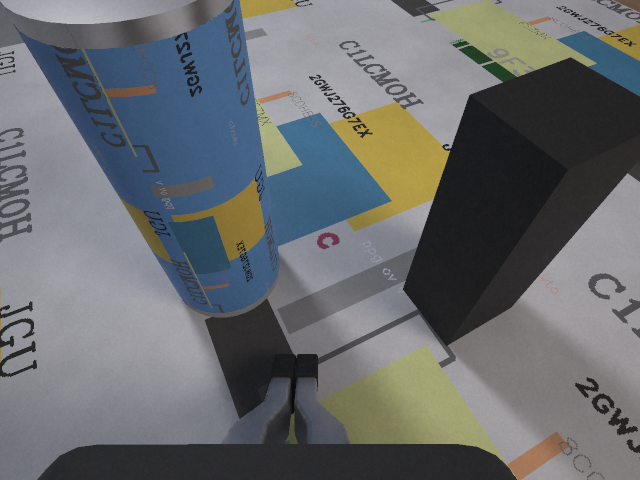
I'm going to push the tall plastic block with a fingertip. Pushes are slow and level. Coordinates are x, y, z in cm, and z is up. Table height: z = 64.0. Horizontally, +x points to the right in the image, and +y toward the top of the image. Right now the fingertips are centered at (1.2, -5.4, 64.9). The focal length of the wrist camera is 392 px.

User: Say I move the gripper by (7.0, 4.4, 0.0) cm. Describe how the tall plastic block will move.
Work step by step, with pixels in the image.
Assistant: The push goes from (296, 372) to (447, 279).
In the image, it goes mostly right.
The center of mass is at (496, 230). Projected to the push's height, it's at (461, 289).
The push's line passes above the center of mass.
Pushing right, above the center of mass, turns it clockwise.
Answer: It slides, and turns clockwise by about 20° (seen from above).

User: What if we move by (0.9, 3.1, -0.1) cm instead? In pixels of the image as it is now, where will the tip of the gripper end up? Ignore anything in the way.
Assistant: (318, 305)
